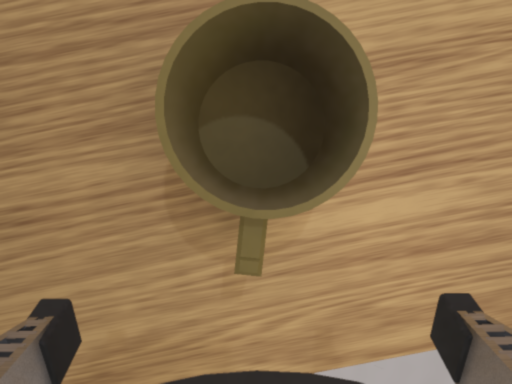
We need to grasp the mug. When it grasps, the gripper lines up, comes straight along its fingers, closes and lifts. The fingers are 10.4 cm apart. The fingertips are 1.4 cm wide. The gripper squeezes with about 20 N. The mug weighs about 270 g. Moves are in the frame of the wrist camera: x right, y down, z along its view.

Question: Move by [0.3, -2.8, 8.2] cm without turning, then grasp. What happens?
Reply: It's held firmly, and lifts cleanly.

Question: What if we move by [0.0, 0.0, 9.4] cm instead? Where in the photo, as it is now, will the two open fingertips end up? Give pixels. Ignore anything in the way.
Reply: [156, 263] and [355, 261]
